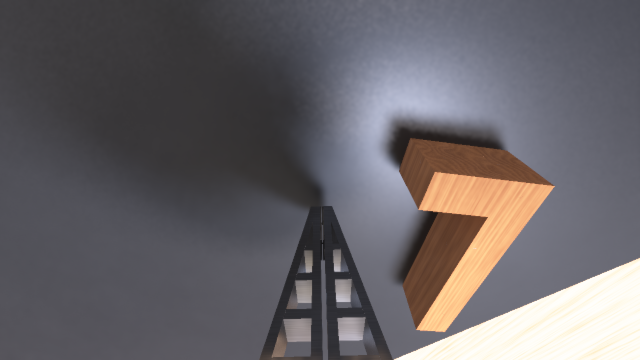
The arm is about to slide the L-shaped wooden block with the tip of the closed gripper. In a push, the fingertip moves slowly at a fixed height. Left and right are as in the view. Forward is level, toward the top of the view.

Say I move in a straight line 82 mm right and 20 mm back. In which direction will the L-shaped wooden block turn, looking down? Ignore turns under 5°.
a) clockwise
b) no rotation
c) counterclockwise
c

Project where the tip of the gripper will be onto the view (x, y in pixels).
(489, 246)

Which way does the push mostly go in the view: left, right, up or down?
right

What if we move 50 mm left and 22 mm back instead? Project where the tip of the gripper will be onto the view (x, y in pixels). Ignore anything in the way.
(219, 251)
